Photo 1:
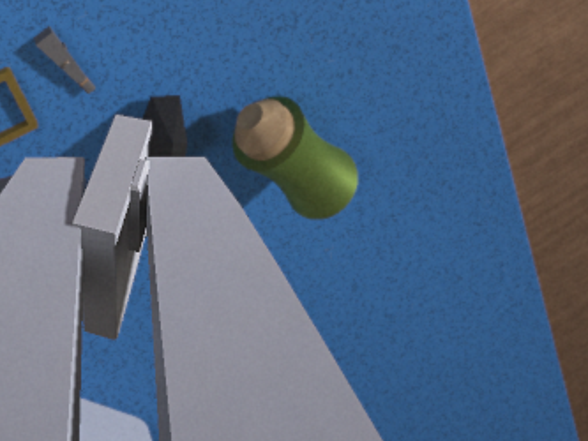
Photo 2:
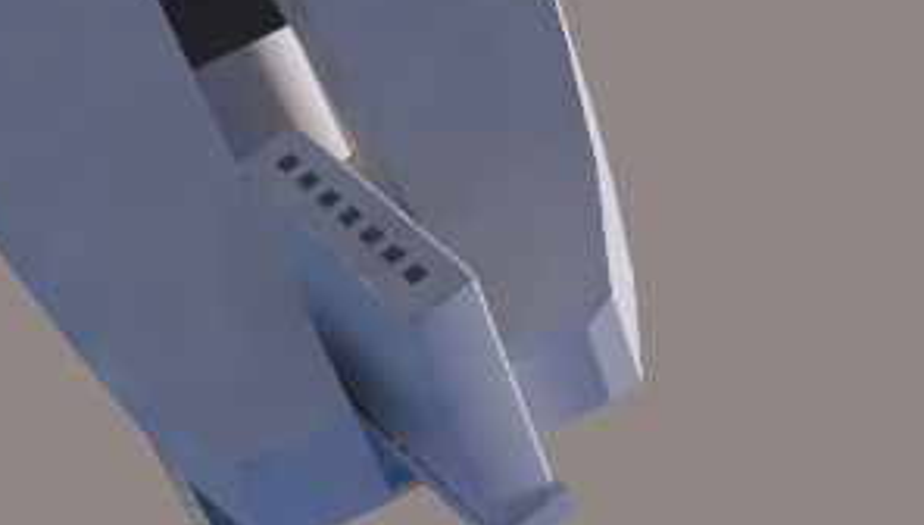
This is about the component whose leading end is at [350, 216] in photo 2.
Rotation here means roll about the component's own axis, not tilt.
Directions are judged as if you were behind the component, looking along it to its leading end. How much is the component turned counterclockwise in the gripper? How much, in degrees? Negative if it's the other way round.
-16
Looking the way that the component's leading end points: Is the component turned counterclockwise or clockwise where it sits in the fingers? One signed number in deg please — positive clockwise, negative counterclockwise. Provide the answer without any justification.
+16
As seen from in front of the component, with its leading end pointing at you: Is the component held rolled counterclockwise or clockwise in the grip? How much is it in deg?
Counterclockwise, 16 degrees
